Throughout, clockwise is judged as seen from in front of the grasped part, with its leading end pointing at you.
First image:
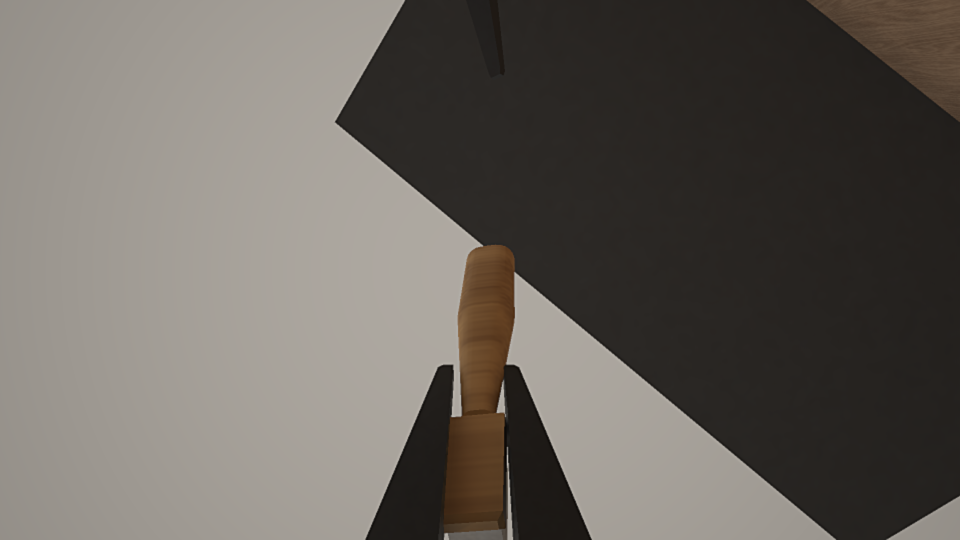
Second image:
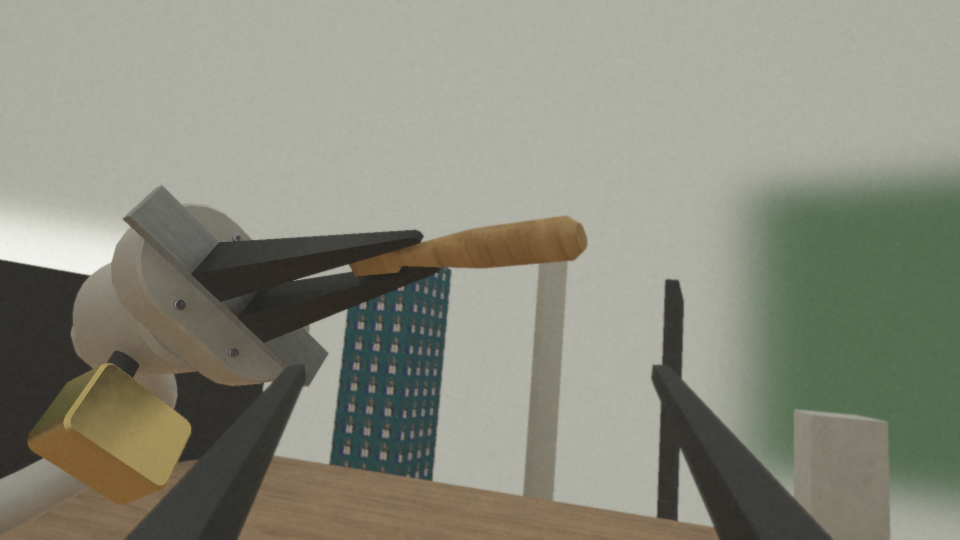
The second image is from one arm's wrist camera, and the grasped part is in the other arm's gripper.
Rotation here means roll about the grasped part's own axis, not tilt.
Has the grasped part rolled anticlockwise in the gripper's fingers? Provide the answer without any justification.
No

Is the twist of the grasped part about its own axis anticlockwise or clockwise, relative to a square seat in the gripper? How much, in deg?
Clockwise, 9 degrees

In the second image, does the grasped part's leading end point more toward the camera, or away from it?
Toward
